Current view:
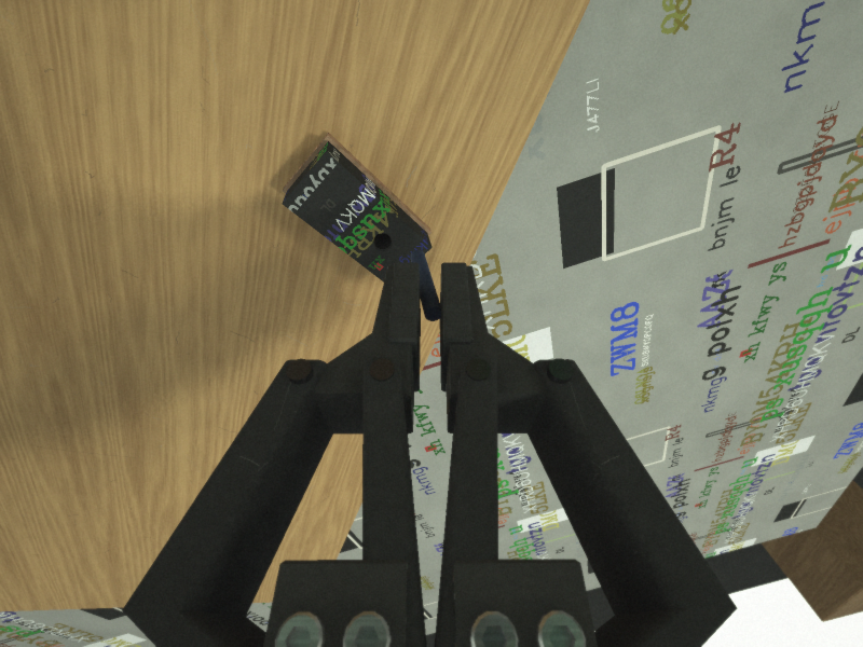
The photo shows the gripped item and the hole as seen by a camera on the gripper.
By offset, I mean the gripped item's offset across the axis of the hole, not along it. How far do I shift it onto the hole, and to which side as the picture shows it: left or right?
9.6 mm to the left
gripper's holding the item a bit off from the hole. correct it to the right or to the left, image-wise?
to the left
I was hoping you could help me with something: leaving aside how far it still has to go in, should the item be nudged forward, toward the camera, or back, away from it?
forward
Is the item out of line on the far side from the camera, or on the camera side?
On the far side from the camera, 1.2 mm.
